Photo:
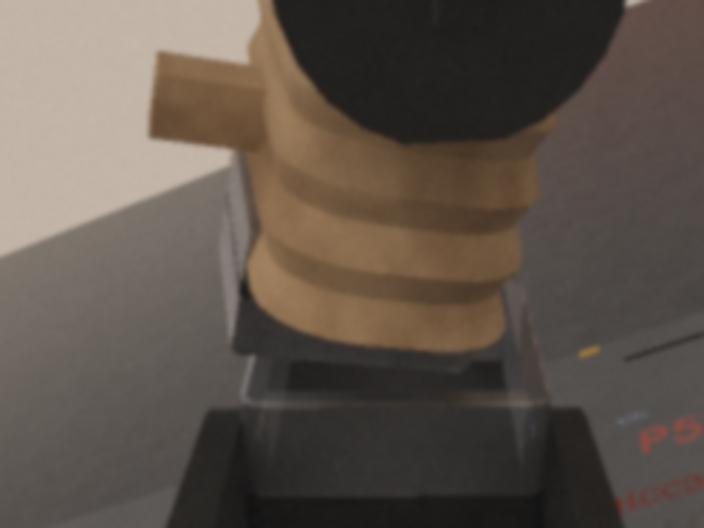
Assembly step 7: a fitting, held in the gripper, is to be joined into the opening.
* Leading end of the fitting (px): (334, 312)
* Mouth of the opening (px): (396, 333)
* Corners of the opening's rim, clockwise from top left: (289, 285), (504, 285), (526, 390), (265, 391)
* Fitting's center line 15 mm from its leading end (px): (363, 168)
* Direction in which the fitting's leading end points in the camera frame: [-0.21, 0.91, 0.35]
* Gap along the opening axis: 0.004 m
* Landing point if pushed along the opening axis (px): (335, 348)

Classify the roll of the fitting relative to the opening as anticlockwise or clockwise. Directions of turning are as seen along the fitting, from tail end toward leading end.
Anticlockwise

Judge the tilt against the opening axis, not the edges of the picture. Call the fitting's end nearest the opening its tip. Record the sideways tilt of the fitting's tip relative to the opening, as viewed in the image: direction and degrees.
Left, 11°

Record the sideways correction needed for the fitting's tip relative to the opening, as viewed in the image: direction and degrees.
Right, 11°

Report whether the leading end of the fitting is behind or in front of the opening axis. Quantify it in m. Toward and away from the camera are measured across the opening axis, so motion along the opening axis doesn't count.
In front, 0.003 m

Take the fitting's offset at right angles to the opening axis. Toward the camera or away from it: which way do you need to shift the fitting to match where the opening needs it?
Away
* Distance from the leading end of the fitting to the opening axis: 0.007 m
